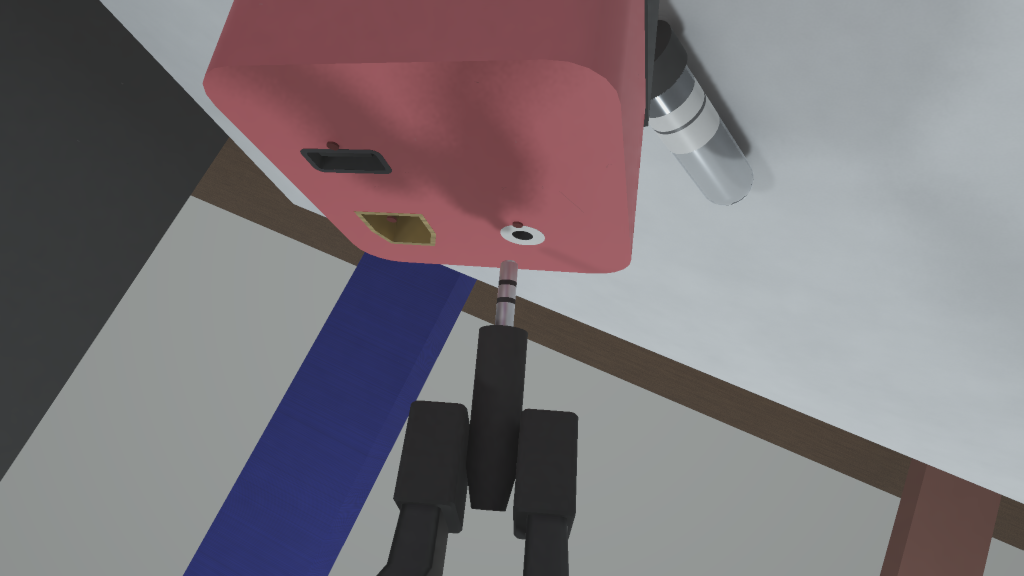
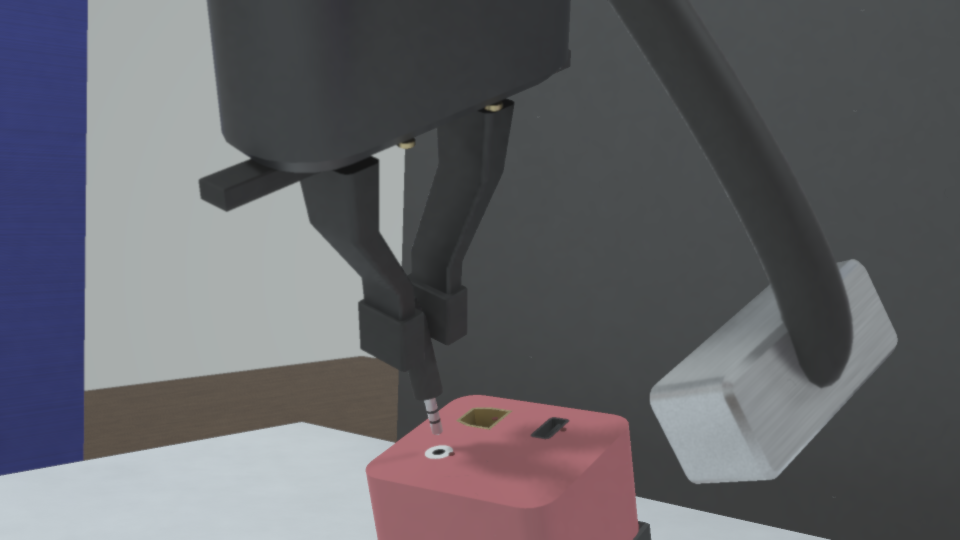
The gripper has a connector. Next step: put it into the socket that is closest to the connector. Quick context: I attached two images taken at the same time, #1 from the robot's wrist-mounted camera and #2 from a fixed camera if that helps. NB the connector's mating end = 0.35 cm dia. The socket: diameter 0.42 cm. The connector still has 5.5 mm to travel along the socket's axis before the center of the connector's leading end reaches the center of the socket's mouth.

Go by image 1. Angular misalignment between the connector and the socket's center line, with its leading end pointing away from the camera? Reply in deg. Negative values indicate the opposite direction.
-2
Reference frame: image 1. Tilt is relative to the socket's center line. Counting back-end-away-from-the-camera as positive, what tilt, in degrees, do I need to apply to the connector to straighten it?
-2 degrees
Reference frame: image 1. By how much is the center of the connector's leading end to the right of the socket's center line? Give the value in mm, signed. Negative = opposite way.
-1.7
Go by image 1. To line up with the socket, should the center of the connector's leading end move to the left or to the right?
Right
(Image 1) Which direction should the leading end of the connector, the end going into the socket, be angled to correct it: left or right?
right
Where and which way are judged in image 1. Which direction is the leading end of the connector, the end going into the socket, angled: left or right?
left
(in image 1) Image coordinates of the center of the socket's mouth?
[522, 235]
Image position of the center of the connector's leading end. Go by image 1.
[509, 262]
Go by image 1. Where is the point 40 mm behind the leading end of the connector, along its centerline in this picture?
[491, 475]
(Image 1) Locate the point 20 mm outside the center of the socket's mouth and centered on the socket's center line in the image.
[507, 332]
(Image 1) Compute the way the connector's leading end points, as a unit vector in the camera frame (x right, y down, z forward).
[0.08, -0.95, 0.31]
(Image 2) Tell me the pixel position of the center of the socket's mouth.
[438, 452]
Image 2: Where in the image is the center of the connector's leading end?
[437, 433]
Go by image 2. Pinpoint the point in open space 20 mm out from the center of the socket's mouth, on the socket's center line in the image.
[429, 393]
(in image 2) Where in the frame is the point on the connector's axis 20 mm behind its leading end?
[424, 376]
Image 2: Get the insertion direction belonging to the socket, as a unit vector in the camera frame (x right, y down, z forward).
[0.13, 0.94, 0.31]
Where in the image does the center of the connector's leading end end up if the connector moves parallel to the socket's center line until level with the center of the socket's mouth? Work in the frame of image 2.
[440, 449]
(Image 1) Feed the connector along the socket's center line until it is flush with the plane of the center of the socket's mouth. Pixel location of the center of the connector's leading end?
[513, 236]
